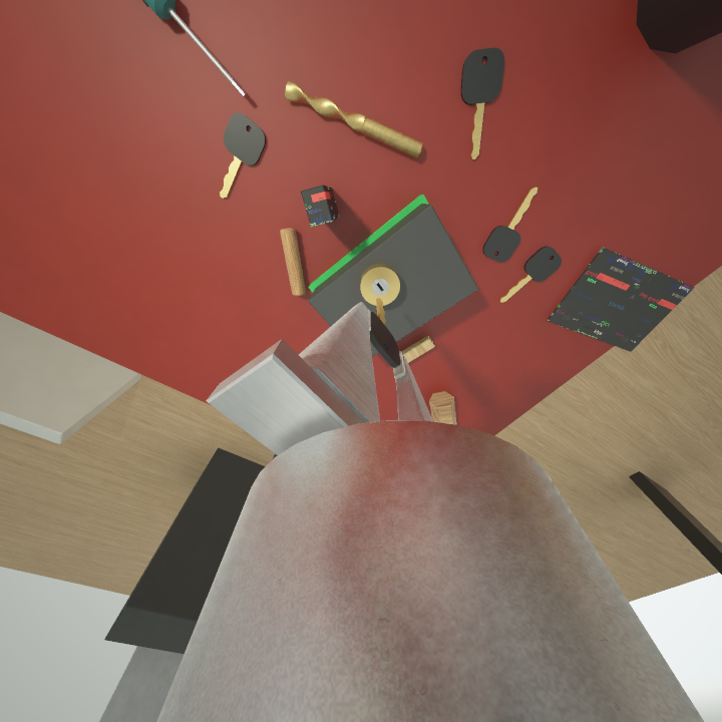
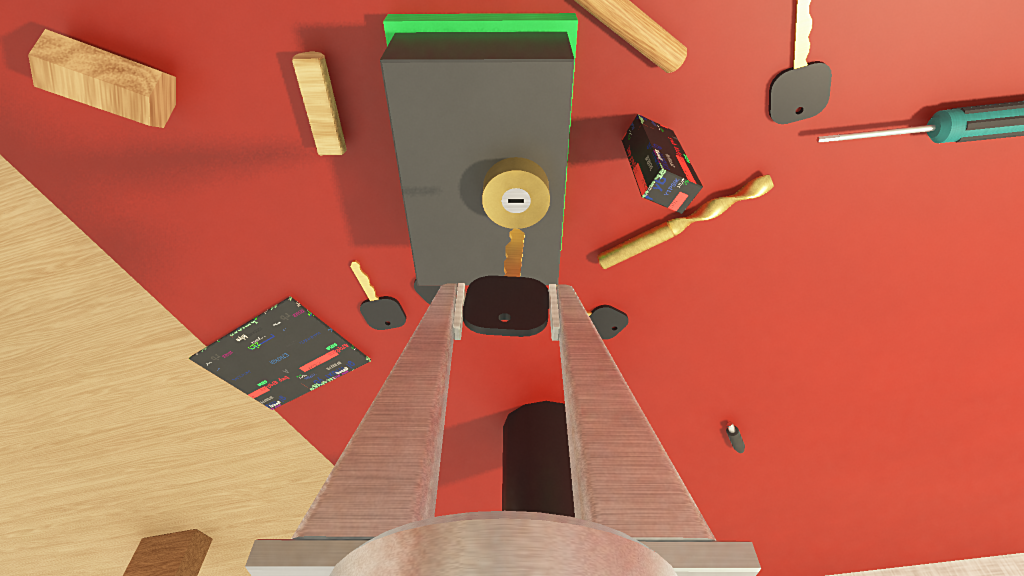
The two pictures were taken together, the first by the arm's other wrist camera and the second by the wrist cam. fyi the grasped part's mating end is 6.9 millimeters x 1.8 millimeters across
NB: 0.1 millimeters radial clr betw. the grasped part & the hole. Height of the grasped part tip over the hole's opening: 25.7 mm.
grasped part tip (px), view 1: (380, 300)
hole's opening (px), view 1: (380, 287)
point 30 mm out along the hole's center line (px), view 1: (382, 300)
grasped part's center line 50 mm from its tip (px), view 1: (383, 341)
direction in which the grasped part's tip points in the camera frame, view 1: [0.02, -0.58, 0.82]
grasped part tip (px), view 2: (516, 230)
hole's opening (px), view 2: (516, 200)
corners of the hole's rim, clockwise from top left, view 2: (508, 198), (524, 198), (524, 202), (508, 202)
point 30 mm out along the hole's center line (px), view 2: (516, 240)
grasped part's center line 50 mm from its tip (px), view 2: (506, 309)
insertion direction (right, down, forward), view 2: [0.00, -0.67, 0.75]
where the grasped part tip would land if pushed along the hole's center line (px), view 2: (515, 197)
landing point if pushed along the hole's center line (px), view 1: (378, 288)
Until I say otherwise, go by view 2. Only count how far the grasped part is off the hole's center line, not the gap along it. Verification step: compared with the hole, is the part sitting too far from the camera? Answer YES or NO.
NO
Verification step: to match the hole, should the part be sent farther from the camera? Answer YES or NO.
YES
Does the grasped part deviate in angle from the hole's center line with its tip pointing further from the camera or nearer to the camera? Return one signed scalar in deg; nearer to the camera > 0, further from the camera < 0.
-4
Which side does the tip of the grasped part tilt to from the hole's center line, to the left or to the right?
right
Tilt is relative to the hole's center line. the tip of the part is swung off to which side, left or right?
right
